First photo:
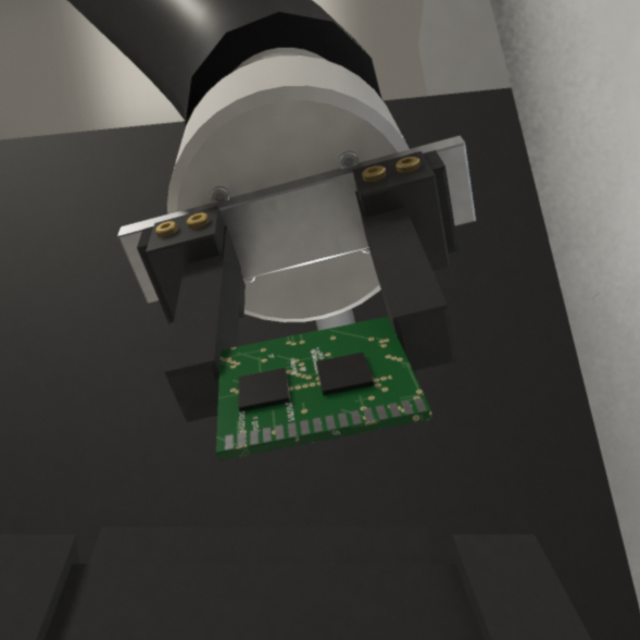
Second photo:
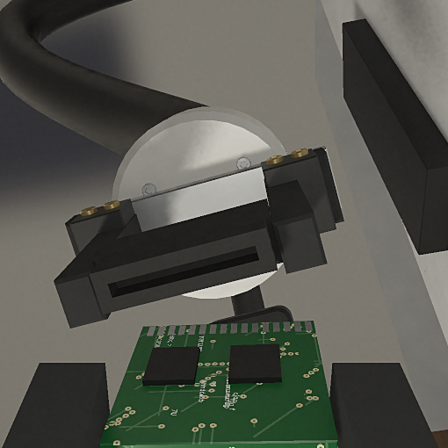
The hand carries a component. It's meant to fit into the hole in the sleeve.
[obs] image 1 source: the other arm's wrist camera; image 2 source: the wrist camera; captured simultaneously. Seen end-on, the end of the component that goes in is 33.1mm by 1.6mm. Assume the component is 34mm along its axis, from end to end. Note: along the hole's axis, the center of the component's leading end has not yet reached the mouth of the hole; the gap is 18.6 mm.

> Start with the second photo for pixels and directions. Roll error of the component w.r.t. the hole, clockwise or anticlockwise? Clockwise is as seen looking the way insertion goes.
clockwise
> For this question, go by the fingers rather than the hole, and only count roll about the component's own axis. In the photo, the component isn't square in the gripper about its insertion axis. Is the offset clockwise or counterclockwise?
Counterclockwise
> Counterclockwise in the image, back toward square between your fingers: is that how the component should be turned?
No
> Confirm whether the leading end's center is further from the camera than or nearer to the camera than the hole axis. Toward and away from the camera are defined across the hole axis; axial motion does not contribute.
further
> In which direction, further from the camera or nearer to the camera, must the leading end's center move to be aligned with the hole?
nearer
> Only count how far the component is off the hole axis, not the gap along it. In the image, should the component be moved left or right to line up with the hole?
Left
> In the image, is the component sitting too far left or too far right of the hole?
Right
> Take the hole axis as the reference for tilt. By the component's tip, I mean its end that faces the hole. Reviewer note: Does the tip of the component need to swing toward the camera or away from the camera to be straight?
The tip needs to swing 4° away from the camera.
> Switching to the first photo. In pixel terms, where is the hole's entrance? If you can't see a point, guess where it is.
(263, 558)
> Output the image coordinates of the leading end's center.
(323, 436)
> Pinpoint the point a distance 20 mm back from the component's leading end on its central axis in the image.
(311, 371)
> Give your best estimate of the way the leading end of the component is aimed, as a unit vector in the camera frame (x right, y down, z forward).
[0.04, 0.42, -0.91]
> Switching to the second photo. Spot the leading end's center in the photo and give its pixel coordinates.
(227, 326)
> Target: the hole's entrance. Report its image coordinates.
(182, 272)
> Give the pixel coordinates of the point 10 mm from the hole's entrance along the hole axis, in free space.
(177, 288)
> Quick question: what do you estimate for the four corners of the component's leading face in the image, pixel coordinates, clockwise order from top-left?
(143, 326), (313, 320), (313, 327), (144, 333)
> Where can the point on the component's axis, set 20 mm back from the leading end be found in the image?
(221, 388)
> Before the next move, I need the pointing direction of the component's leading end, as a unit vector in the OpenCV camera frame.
[0.08, -0.25, 0.96]
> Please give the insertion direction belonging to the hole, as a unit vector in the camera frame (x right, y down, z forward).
[0.07, -0.18, 0.98]
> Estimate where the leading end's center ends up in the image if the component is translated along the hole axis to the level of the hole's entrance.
(229, 291)
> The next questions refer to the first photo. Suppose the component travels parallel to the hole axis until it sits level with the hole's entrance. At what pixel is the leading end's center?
(335, 512)
